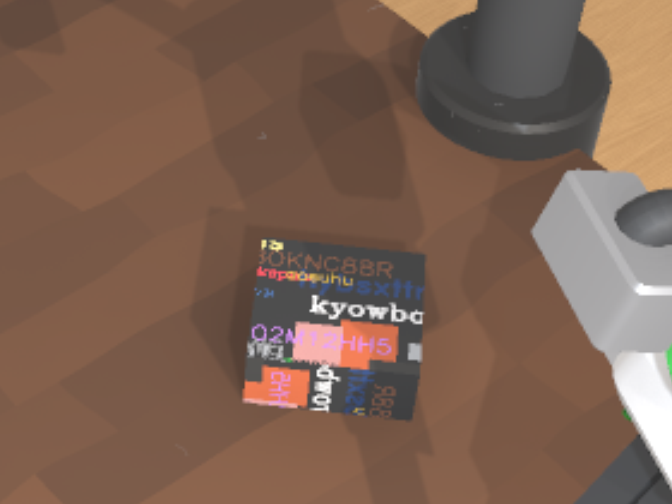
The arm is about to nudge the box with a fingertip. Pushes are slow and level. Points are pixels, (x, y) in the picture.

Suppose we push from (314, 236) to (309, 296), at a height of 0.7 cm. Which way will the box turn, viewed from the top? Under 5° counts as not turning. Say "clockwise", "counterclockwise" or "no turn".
counterclockwise
